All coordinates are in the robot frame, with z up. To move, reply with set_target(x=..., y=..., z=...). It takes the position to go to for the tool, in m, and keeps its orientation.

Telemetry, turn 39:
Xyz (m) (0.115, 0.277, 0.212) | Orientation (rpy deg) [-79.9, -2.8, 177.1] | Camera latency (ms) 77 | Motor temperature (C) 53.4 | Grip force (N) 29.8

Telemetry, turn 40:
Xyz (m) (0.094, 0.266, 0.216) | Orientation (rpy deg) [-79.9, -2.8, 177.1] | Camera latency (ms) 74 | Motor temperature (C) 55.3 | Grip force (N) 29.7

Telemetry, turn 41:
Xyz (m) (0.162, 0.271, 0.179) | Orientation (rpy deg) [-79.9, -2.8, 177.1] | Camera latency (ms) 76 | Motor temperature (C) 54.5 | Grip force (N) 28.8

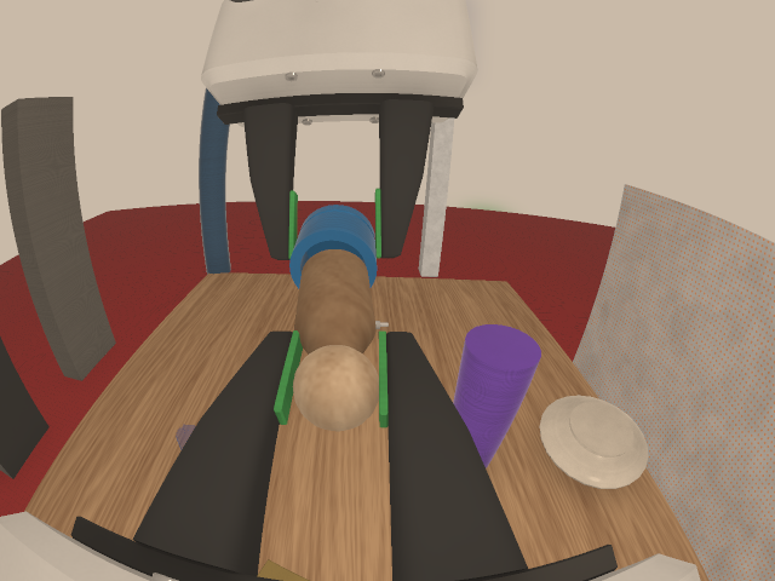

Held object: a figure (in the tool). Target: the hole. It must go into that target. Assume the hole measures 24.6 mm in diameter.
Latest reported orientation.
[-79.9, -2.8, 177.1]
